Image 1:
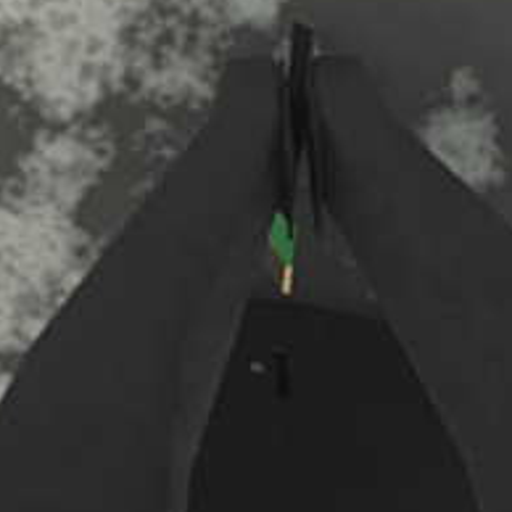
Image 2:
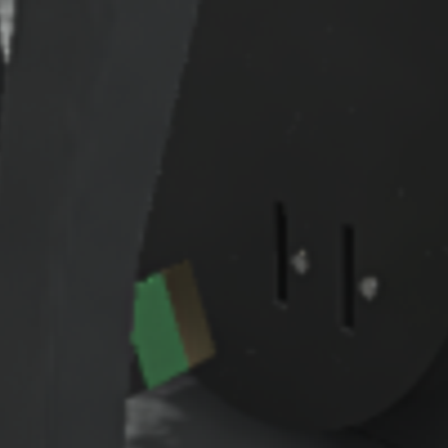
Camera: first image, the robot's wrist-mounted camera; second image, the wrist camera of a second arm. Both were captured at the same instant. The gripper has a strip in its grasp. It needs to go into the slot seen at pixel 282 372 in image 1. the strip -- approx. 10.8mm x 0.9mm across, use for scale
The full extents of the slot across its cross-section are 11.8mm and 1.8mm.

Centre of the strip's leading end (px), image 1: (277, 278)
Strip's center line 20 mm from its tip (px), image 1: (290, 150)
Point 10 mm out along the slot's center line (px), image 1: (295, 314)
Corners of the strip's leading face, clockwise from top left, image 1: (266, 265), (271, 265), (288, 293), (283, 293)
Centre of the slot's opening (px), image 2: (279, 254)
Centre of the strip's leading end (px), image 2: (199, 307)
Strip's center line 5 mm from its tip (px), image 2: (166, 324)
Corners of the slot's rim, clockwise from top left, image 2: (273, 202), (283, 206), (285, 305), (275, 301)
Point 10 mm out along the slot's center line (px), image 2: (210, 274)
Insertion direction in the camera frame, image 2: [0.77, -0.30, 0.56]
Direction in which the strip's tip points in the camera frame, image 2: [0.70, -0.45, 0.55]
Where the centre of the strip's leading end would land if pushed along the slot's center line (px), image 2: (300, 277)
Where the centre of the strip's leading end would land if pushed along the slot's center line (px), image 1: (258, 362)

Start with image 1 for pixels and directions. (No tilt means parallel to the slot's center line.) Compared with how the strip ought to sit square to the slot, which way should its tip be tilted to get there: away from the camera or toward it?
Away from the camera

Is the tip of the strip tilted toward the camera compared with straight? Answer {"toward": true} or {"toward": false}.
{"toward": true}

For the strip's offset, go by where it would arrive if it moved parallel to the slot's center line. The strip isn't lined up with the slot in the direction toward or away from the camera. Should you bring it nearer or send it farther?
Nearer

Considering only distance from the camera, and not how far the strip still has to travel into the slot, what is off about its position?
It is too far from the camera

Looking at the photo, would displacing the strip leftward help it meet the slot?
No

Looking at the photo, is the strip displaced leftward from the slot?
Yes

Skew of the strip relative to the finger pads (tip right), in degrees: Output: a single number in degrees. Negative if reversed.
-7

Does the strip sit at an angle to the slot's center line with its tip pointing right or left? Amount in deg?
6° right

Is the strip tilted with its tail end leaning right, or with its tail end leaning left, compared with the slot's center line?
Left

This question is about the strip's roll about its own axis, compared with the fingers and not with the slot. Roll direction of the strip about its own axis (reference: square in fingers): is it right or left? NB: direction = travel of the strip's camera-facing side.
Right

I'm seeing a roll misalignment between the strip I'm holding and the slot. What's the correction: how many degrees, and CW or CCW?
11° CW

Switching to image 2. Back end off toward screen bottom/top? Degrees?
Toward screen bottom, 9°

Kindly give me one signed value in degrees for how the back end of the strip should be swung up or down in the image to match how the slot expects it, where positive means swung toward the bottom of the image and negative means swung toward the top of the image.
-9°
